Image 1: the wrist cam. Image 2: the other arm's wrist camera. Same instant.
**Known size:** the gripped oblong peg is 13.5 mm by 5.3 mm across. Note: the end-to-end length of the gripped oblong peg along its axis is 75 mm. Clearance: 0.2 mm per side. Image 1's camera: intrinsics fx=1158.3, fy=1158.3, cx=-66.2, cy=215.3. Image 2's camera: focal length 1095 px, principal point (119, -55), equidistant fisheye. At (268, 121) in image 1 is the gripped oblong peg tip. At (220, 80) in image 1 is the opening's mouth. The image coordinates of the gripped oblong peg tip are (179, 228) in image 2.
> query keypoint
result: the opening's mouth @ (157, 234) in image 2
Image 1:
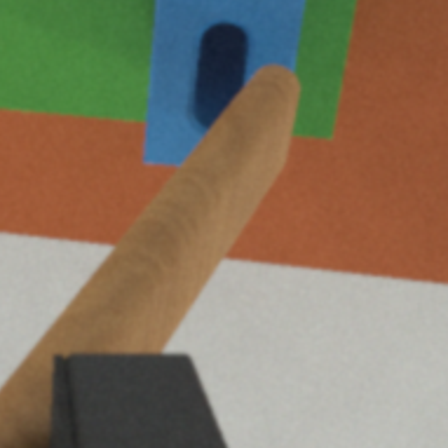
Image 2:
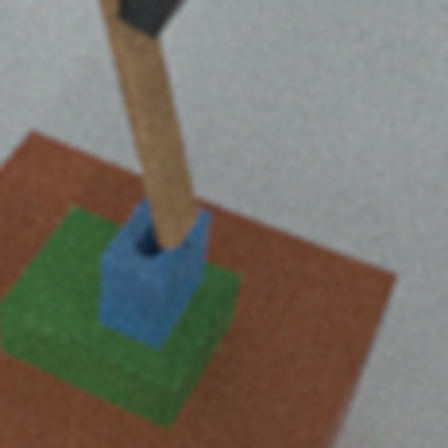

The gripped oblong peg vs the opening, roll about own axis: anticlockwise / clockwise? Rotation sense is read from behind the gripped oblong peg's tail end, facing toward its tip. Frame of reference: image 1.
clockwise

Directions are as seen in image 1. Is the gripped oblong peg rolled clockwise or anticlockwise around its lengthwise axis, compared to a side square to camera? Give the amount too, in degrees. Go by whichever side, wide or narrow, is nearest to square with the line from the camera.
22° anticlockwise

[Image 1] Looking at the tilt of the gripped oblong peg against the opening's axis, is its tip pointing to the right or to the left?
right

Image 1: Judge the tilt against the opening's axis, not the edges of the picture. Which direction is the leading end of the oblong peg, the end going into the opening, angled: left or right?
right

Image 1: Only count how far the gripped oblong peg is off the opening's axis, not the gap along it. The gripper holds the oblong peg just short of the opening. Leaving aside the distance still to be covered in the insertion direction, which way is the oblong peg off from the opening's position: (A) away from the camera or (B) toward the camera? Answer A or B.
A

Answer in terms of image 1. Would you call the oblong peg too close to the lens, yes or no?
No

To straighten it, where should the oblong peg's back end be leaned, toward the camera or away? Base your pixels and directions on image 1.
It should be leaned away from the camera.

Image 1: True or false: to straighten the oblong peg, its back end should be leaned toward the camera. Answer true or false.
false

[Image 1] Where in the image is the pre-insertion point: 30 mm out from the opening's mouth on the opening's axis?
(206, 213)

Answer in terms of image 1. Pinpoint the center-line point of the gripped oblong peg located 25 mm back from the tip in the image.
(193, 224)

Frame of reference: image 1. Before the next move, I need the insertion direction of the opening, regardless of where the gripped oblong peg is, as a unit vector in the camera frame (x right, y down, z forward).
[0.25, -0.52, 0.82]

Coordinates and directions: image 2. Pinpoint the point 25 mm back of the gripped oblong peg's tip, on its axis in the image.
(159, 143)

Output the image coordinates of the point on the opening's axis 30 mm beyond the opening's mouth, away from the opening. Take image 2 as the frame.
(164, 147)

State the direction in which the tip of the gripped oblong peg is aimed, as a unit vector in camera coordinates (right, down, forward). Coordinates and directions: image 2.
[0.20, 0.87, 0.45]

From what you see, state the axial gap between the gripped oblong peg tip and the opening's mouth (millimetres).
7

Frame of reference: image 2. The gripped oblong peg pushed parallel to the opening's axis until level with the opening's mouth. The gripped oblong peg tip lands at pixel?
(177, 247)

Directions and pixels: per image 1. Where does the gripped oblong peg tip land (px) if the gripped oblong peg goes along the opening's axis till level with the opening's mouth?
(269, 93)

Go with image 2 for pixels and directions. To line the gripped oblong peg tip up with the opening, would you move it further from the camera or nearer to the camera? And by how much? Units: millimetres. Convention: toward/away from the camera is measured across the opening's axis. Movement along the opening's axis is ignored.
3 mm further

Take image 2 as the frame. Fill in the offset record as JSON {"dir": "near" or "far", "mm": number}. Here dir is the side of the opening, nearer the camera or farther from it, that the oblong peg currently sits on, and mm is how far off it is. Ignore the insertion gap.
{"dir": "near", "mm": 3}
